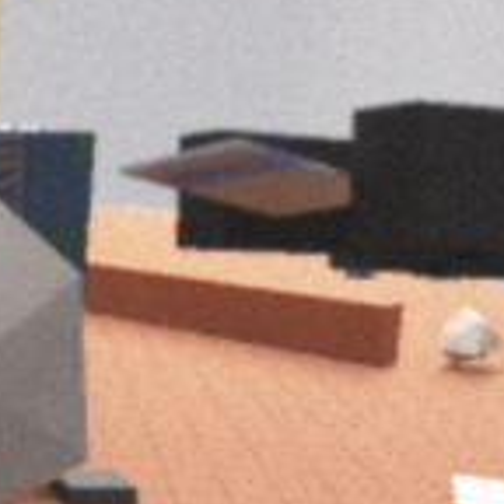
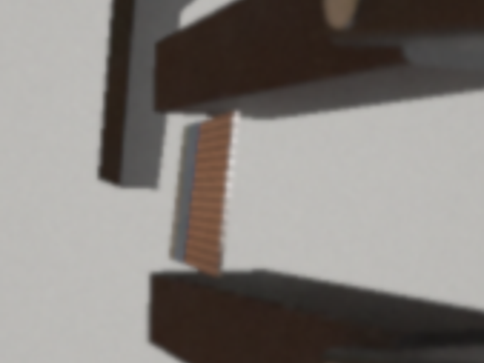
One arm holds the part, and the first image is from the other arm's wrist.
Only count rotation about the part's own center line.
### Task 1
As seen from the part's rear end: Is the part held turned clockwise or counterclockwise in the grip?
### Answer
Clockwise
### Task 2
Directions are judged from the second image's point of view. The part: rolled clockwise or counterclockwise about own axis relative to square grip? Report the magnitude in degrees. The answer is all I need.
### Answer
Clockwise, 5°
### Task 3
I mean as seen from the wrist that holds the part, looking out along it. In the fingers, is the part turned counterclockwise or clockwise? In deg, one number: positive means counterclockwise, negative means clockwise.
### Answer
-5
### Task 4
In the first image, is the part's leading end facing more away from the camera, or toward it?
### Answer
Toward
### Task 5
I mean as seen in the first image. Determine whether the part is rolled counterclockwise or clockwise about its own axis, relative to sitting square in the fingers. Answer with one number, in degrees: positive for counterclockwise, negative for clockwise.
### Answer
5
